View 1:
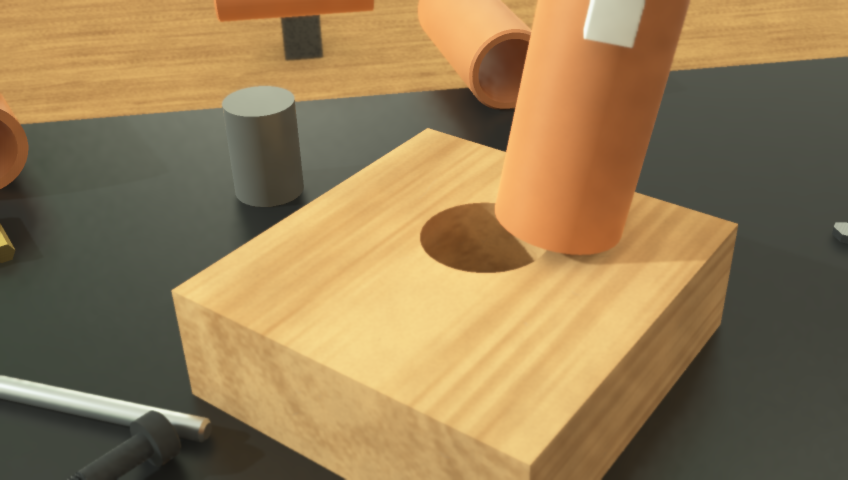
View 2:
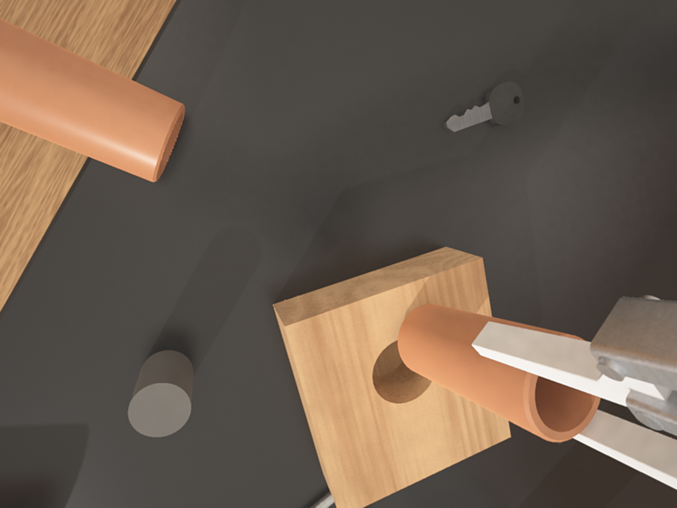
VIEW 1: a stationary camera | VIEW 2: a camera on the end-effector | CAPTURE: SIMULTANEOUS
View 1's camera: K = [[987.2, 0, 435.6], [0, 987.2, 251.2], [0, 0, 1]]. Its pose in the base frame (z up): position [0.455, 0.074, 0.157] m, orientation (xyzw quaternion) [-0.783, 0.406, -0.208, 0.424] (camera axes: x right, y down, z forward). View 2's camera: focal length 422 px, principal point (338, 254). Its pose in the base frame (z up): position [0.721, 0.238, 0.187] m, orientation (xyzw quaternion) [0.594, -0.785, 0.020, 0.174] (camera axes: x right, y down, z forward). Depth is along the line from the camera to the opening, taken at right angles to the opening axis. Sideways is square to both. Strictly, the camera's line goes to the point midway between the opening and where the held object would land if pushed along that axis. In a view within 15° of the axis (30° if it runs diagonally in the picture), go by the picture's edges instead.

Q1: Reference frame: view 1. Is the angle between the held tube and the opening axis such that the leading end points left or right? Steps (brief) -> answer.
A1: Leading end at (558, 219)
30 mm back along its center line: (587, 103)
If it were straight, that would be at (565, 103)
The difference has a component of 22.6 px right
At about 4.58 px/mm, that's 22.6 / 4.58 = 4.9 mm
Its tail end leans asin(4.9 / 30) = 9° that way, so its leading end points left
Answer: left
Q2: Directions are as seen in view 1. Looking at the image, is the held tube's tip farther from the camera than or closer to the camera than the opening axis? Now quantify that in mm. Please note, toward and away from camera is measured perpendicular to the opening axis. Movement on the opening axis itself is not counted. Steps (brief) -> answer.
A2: View 1: leading end at (558, 219), opening at (484, 236)
View 2: leading end at (428, 338), opening at (404, 371)
Let g be the gap along the axis, d the offset away from view 1's camera, and s the offset to the right in view 1
s ≈ 17.2 mm
In view 1 it looks 4.0 mm out along the axis: 0.84 g + 0.54 d - 0.02 s = 4.0
In view 2 it looks -1.9 mm out along the axis: 0.59 g - 0.8 d - 0.02 s = -1.9
Solving: g = 2.7 mm, d = 3.9 mm
Answer: 3.9 mm farther
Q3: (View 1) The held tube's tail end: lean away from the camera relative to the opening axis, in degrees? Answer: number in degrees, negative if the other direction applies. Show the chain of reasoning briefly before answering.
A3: Leading end at (558, 219)
30 mm back along its center line: (587, 103)
If it were straight, that would be at (565, 103)
The difference has a component of 2.8 px farther from the camera
At about 1.95 px/mm, that's 2.8 / 1.95 = 1.4 mm
Its tail end leans asin(1.4 / 30) = 3° that way, so its leading end points closer to the camera
Answer: +3
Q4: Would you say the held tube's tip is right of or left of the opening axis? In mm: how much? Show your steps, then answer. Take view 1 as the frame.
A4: Leading end at (558, 219), opening at (484, 236)
Gap along the axis ≈ 2.8 mm
Pushed straight in, it lands at (557, 229)
Its miss has a component of 72.6 px right
Scale that way ≈ 4.23 px/mm
Offset = 72.6 / 4.23 = 17.2 mm
Answer: 17.2 mm right
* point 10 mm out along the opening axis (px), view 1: (485, 199)
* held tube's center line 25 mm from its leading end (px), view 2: (466, 352)
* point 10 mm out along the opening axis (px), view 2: (415, 381)
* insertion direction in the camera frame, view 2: [-0.30, -0.17, 0.94]
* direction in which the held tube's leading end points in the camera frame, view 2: [-0.37, -0.02, 0.93]
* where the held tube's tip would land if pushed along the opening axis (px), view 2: (425, 336)
